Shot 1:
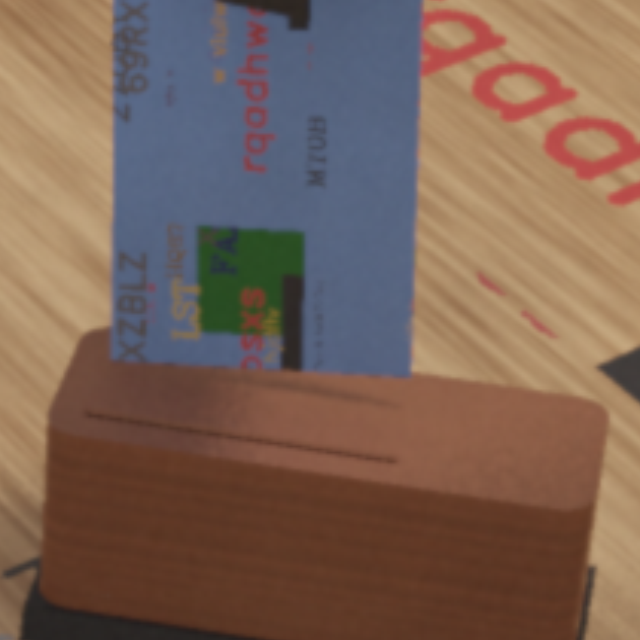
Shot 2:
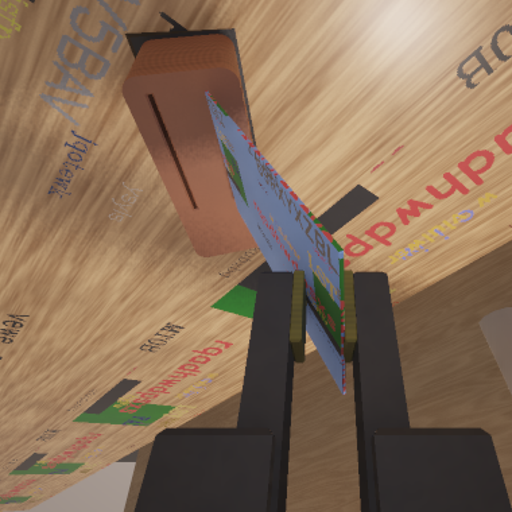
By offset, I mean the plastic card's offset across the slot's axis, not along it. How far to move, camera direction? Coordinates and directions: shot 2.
5 mm away from the camera.

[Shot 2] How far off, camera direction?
5 mm too close to the camera.

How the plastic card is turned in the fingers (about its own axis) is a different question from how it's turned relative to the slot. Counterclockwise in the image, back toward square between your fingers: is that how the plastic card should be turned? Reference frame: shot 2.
No

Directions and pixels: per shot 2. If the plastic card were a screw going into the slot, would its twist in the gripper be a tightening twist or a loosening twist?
It would be a loosening twist of 3 degrees.

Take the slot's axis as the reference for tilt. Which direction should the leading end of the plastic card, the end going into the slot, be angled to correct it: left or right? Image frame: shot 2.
right

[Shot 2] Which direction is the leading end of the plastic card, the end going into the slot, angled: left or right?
left

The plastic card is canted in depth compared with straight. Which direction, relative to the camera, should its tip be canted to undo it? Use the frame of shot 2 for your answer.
Toward the camera

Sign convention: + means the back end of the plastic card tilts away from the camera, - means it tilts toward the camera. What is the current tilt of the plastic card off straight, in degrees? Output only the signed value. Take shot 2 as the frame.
-10

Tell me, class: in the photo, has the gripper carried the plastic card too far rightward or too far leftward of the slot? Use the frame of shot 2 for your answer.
It has carried it too far rightward.

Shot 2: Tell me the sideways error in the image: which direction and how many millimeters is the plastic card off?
Right, 18 mm
